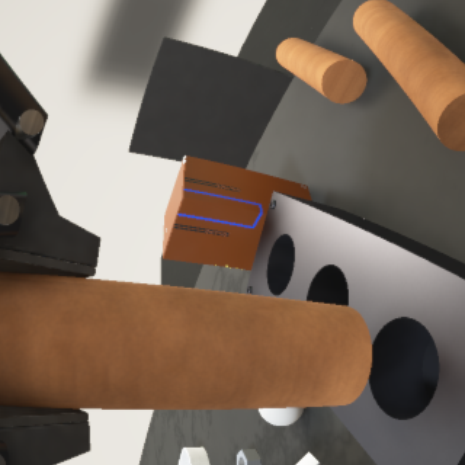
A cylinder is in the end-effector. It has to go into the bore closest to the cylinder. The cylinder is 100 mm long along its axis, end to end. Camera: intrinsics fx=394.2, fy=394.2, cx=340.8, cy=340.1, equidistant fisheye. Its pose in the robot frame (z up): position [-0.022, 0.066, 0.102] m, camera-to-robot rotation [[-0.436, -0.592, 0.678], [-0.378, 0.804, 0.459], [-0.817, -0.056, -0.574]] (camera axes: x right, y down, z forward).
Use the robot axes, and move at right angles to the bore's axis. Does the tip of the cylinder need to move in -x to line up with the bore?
yes
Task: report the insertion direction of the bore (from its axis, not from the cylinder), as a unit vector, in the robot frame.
[0.00, 0.00, -1.00]
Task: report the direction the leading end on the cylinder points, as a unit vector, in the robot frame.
[0.00, 0.00, -1.00]
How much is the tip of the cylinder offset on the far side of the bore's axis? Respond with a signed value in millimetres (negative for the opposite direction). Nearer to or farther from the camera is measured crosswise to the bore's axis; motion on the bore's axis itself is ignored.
9.9
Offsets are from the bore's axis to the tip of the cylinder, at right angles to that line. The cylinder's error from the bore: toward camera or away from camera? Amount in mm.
Away from camera, 9.9 mm.
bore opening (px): [400, 368]
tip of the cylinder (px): [340, 355]
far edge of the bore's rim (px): [367, 367]
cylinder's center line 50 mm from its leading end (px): [124, 345]
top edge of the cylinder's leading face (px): [341, 306]
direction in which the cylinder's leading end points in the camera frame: [0.82, 0.05, 0.57]
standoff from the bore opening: 10.7 mm
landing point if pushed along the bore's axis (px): [374, 357]
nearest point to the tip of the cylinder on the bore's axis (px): [365, 367]
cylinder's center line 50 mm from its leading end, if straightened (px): [124, 345]
